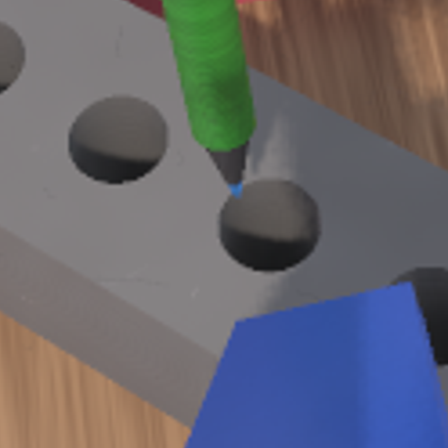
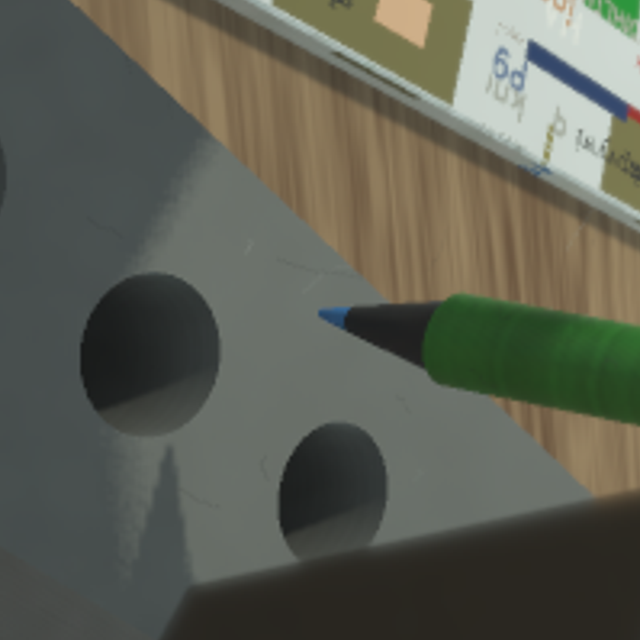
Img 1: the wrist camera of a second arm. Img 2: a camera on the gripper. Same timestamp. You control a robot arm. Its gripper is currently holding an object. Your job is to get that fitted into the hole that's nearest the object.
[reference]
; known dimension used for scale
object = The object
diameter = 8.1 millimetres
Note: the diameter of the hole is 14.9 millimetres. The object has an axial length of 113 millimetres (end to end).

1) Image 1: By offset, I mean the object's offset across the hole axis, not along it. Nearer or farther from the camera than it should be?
nearer
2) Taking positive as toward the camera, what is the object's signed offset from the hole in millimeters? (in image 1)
+3.0 mm
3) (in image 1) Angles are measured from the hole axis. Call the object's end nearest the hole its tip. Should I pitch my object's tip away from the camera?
Yes.
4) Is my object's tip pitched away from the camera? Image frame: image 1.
No.
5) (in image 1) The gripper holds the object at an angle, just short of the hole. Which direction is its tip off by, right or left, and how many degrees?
Right, 2 degrees
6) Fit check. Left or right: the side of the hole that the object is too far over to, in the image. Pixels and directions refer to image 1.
Left
